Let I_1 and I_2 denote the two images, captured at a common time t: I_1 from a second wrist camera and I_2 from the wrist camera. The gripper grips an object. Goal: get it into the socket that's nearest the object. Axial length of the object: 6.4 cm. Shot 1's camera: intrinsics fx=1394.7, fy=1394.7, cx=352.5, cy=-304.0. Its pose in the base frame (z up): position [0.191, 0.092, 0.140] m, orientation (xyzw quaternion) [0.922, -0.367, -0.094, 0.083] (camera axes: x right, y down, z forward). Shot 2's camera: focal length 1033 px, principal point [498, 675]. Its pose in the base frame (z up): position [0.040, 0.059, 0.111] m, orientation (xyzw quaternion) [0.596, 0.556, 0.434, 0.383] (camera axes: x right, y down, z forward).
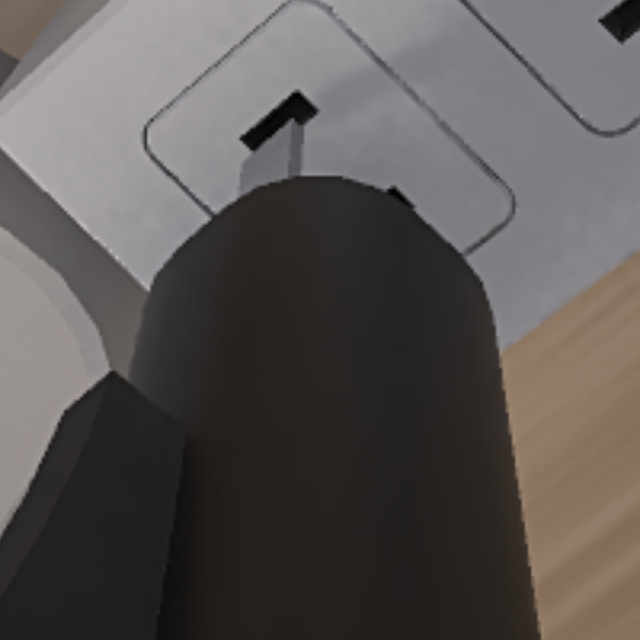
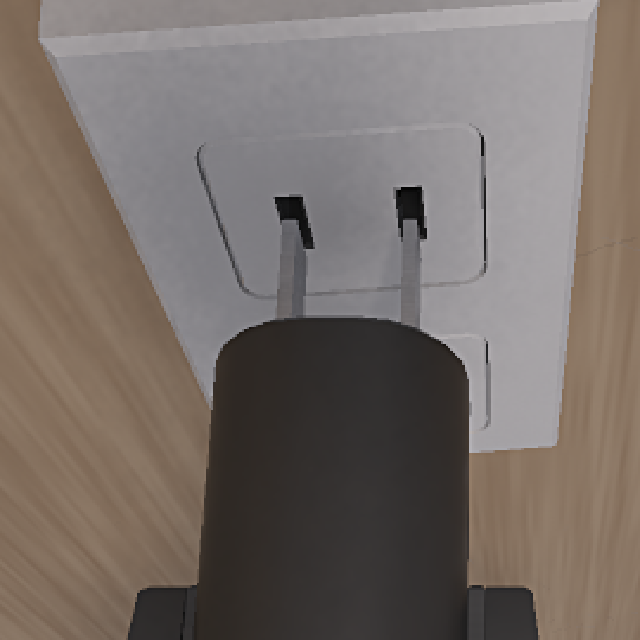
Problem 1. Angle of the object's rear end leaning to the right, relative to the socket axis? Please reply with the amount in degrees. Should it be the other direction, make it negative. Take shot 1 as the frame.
7
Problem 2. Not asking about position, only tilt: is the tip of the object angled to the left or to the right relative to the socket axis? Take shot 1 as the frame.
left
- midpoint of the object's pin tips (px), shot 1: [322, 188]
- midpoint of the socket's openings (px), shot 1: [327, 172]
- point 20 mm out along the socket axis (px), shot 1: [293, 314]
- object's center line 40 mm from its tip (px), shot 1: [309, 562]
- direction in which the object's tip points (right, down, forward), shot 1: [0.00, -0.24, 0.97]
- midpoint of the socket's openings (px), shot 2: [353, 219]
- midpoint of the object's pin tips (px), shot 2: [353, 237]
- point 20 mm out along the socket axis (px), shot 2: [361, 373]
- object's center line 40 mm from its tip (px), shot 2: [338, 583]
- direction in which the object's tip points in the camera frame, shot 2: [0.00, -0.96, 0.27]
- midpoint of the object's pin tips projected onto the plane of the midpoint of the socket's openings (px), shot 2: [352, 218]
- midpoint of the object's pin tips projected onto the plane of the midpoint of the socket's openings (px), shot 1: [326, 173]
